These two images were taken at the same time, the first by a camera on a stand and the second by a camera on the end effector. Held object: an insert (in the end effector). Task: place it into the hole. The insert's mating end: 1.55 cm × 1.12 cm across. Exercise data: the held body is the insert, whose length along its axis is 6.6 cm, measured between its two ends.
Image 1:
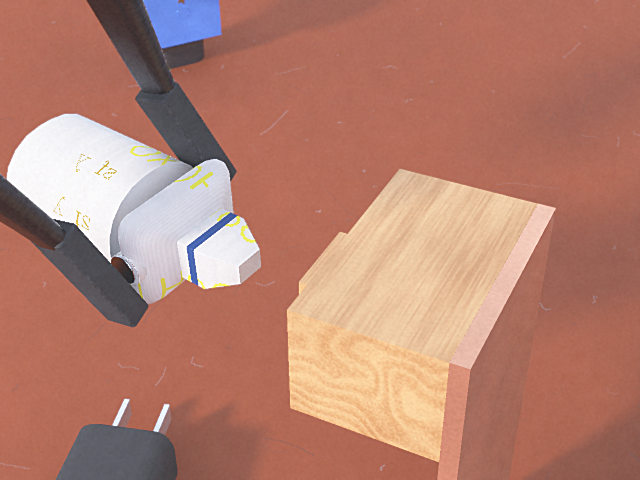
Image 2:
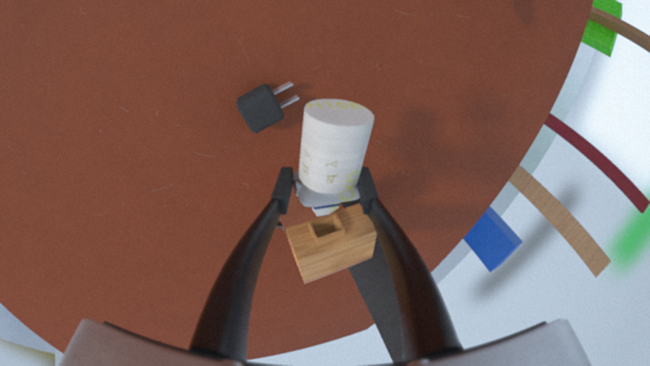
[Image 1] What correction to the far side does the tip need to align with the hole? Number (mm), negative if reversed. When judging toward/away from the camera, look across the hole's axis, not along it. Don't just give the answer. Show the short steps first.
Image 1: tip at [250, 266], hole at [320, 284]
Image 2: tip at [321, 212], hole at [326, 226]
Let g be the gap along the axis, d the offset away from image 1's camera, and s the offset downward in image 1
s ≈ 0.9 mm
In image 1 it looks 16.6 mm out along the axis: 0.94 g - 0.35 d = 16.6
In image 2 it looks 8.8 mm out along the axis: 0.6 g + 0.7 d + 0.39 s = 8.8
Solving: g = 16.8 mm, d = -2.3 mm
So: 2.3
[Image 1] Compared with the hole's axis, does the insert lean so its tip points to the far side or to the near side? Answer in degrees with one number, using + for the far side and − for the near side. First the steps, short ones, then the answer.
Tip at [250, 266]
50 mm back along its center line: [99, 191]
If it were straight, that would be at [75, 212]
The difference has a component of 14.2 px to the far side
At about 2.33 px/mm, that's 14.2 / 2.33 = 6.1 mm
Its back end leans asin(6.1 / 50) = 7° that way, so its tip points to the near side
So: -7
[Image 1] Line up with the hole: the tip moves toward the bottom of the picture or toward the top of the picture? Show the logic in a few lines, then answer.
Tip at [250, 266], hole at [320, 284]
Gap along the axis ≈ 16.9 mm
Pushed straight in, it lands at [315, 287]
Its miss has a component of 4.0 px toward the bottom of the picture
Scale that way ≈ 4.44 px/mm
Offset = 4.0 / 4.44 = 0.9 mm
So: Up
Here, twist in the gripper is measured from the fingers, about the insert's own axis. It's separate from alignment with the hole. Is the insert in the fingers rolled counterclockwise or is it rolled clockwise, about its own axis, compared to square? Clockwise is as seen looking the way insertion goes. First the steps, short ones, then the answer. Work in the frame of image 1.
Across its tip, its midline runs from [239, 275] to [260, 257]
Square in the fingers, that would run from [240, 278] to [259, 254]
So it's rolled about 19° counterclockwise
So: Counterclockwise
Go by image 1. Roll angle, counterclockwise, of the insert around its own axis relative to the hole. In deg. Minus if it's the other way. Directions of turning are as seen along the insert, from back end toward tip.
-3
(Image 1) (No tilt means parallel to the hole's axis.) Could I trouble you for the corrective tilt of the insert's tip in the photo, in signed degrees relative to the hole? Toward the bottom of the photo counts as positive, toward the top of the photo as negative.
-8°
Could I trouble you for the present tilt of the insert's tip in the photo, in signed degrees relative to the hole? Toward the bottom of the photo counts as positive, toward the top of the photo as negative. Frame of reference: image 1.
+8°
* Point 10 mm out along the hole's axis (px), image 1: [281, 272]
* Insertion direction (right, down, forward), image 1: [0.90, 0.26, -0.36]
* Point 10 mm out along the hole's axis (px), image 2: [325, 216]
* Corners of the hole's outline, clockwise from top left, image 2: [310, 223], [334, 215], [342, 229], [317, 238]
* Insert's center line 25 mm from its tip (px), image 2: [327, 181]
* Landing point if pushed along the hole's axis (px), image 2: [323, 228]
